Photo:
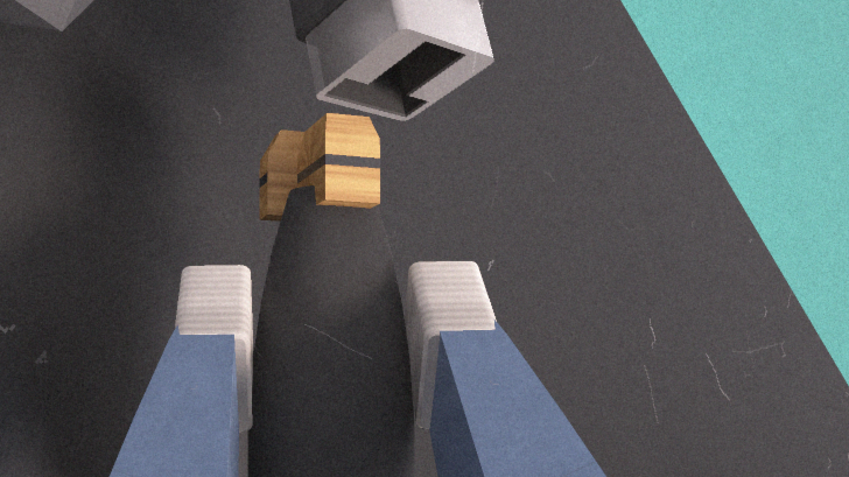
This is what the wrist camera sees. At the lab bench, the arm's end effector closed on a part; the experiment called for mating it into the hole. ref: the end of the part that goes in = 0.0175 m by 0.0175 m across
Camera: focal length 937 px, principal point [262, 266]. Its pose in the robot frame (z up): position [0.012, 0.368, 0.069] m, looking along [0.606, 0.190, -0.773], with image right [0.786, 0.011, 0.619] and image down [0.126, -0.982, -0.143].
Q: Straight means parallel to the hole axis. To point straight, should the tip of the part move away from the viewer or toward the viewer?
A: away
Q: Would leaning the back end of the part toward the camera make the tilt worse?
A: No
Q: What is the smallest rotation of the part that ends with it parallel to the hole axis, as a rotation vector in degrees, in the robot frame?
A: [-15, 0, -1]
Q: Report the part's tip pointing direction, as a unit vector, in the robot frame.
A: [-0.03, 1.00, 0.04]
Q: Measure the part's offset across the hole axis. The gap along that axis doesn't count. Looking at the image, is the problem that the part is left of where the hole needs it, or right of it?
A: It's left of it.
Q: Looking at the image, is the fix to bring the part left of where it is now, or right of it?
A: The fix is to bring it right.
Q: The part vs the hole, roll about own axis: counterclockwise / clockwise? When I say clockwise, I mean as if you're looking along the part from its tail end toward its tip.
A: counterclockwise
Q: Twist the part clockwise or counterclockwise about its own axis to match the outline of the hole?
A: clockwise
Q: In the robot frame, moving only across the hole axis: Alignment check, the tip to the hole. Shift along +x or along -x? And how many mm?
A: 13.3 mm +x
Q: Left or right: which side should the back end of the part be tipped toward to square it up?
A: Right
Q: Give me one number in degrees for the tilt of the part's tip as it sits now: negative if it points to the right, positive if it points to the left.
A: -11°
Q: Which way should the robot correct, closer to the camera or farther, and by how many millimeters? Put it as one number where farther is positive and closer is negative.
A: +7.0 mm
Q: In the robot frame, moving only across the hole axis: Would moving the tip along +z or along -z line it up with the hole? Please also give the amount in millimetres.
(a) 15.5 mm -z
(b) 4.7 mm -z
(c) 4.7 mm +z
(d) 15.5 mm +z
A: c
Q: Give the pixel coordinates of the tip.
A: [331, 127]
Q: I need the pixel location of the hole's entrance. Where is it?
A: [404, 78]
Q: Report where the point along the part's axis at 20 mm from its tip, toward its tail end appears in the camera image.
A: [331, 260]
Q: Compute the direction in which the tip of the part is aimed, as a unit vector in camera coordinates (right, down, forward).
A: [0.01, -0.99, 0.14]
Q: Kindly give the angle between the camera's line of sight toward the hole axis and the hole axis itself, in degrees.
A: 61
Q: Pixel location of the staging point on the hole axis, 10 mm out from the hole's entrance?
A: [416, 134]
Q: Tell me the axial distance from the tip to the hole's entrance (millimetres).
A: 9.3
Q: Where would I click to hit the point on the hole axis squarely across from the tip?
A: [415, 130]
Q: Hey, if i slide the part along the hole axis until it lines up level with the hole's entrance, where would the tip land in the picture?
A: [321, 74]
